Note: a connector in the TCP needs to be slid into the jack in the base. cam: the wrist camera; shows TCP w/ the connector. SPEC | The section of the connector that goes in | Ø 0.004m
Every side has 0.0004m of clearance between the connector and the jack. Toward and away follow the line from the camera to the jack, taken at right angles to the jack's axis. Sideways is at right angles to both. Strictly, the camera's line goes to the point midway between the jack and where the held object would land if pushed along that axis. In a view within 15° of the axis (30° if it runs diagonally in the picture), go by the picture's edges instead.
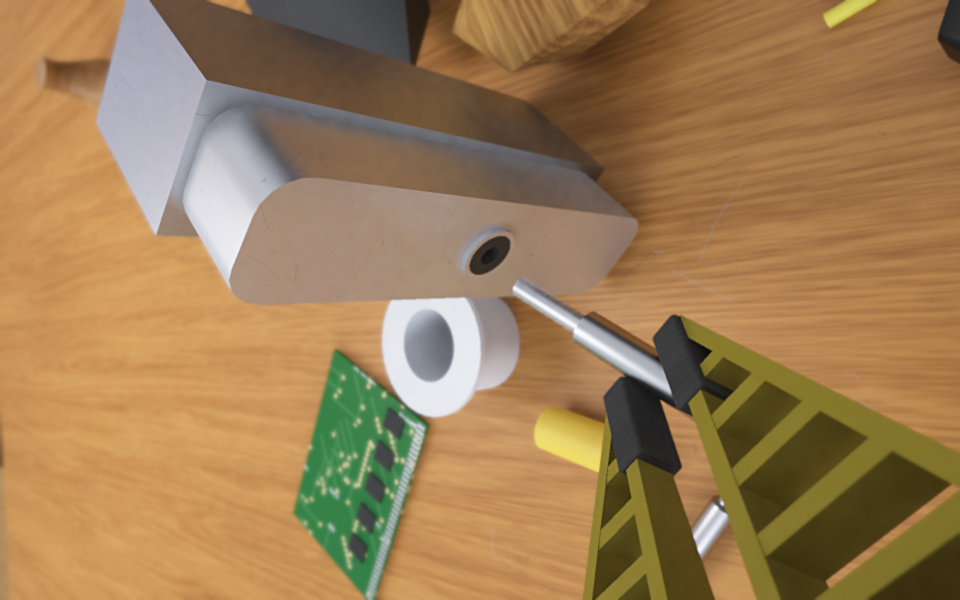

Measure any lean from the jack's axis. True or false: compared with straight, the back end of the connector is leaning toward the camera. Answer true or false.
true
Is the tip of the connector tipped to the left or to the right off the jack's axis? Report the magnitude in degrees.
left, 13°
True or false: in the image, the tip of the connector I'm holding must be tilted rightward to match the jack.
True
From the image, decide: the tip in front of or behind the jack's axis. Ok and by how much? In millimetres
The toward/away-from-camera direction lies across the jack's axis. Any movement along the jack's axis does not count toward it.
in front, 0.3 mm
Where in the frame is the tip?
(518, 285)
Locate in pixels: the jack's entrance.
(490, 255)
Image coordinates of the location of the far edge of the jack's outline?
(494, 260)
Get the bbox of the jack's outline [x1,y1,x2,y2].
[480, 246, 499, 264]
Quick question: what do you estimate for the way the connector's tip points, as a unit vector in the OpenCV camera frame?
[-0.66, -0.45, 0.60]
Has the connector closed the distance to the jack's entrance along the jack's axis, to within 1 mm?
no
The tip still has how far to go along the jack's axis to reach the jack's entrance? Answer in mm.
9.9 mm
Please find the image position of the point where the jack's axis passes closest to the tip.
(518, 286)
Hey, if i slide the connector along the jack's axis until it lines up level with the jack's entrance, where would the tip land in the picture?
(490, 254)
